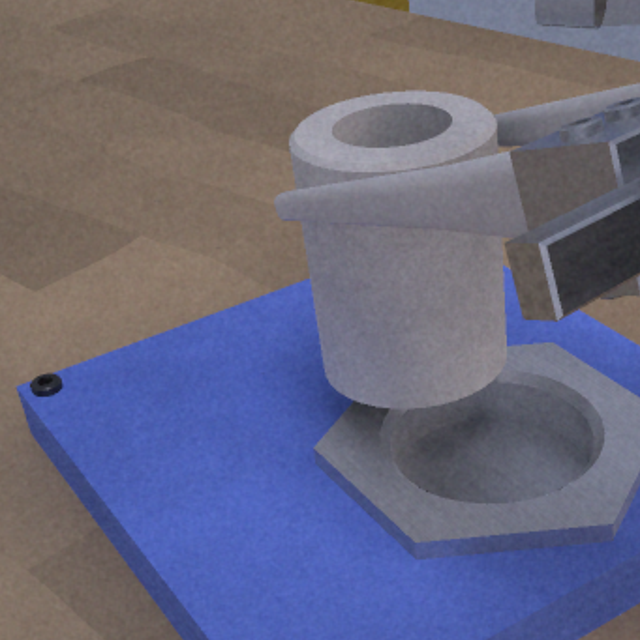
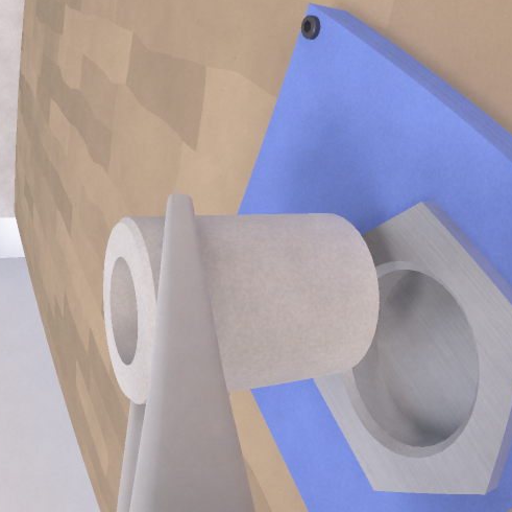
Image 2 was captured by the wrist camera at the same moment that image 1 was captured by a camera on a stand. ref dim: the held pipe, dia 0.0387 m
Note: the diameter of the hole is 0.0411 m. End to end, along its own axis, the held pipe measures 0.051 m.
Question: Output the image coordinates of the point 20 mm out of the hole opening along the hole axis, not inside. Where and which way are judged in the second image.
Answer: [331, 379]
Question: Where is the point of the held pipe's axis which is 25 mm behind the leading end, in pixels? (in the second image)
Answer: [235, 302]
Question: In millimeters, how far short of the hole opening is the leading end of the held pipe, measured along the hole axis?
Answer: 6 mm
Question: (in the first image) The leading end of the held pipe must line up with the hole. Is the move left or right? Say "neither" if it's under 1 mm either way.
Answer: right
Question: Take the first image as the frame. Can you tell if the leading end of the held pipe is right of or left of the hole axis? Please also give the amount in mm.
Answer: 15 mm left
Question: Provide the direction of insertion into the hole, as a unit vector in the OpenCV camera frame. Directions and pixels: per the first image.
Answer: [0.05, 0.79, 0.62]
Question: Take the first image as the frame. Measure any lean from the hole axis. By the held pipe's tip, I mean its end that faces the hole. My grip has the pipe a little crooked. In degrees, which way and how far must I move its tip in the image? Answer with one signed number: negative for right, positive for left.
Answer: 2°
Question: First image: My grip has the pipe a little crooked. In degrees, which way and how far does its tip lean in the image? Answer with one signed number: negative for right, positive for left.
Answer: -2°
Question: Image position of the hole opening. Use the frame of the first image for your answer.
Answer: [491, 431]
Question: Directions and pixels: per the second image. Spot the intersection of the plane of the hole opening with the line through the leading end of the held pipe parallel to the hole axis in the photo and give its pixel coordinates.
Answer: [347, 290]
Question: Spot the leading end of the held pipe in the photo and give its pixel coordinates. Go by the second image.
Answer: [327, 293]
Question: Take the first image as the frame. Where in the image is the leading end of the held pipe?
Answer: [415, 357]
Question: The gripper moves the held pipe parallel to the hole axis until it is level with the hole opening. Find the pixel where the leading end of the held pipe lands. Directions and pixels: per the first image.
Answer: [416, 382]
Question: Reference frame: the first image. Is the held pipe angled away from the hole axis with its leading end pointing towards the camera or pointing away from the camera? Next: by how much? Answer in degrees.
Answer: 2° towards
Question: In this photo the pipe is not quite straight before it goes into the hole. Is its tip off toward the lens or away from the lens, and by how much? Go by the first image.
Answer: Toward the lens, 2°
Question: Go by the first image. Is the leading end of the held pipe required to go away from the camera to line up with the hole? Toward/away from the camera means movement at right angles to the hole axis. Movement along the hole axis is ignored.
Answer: no
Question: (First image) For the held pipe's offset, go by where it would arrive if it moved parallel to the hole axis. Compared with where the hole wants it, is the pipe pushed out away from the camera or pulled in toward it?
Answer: Pushed out
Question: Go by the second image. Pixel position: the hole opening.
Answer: [400, 361]
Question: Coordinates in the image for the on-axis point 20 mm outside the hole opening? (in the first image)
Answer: [490, 347]
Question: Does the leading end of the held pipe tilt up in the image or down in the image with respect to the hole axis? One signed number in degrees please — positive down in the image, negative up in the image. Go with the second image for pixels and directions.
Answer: 2
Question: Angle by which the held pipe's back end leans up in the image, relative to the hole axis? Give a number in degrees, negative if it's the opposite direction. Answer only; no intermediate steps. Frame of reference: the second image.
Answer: 2
